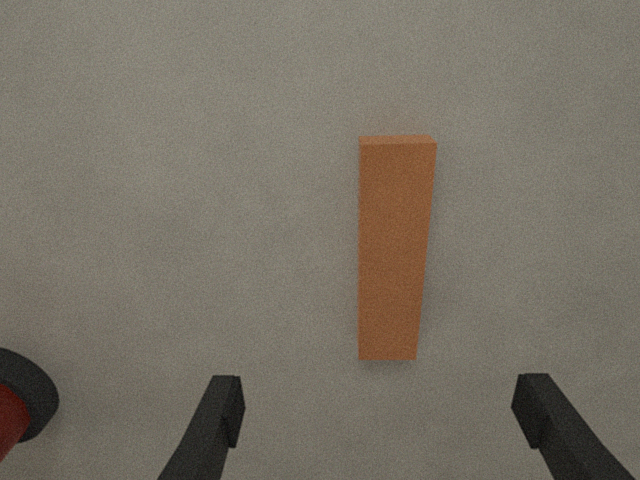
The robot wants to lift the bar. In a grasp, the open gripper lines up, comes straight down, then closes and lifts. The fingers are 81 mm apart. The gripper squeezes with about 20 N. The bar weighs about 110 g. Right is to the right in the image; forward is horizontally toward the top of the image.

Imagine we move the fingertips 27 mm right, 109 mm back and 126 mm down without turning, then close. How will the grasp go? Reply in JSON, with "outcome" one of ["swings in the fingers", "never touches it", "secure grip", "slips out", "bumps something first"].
{"outcome": "never touches it"}
